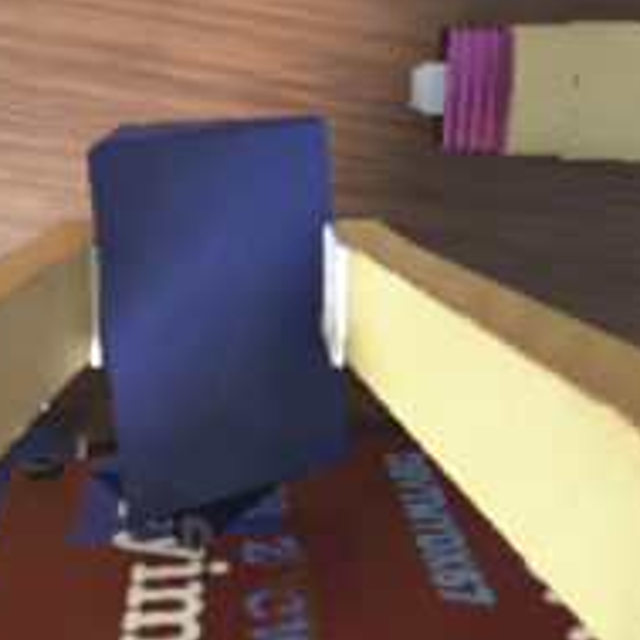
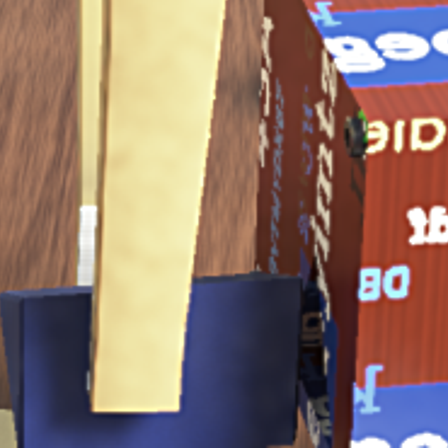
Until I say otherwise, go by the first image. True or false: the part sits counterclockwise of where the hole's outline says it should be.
False.
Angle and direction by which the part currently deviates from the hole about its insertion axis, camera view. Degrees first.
31° clockwise
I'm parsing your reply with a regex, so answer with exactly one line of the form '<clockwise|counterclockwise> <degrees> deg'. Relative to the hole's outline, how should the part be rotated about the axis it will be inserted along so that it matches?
counterclockwise 31 deg
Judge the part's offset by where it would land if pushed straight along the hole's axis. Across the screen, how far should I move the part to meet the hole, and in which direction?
1.9 mm to the left
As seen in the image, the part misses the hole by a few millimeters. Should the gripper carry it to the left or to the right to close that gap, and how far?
To the left, 1.9 mm
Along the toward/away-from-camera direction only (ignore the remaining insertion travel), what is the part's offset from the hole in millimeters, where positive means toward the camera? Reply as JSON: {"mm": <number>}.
{"mm": 3.7}
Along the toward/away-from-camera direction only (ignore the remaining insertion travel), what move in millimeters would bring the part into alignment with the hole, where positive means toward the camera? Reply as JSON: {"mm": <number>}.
{"mm": -3.7}
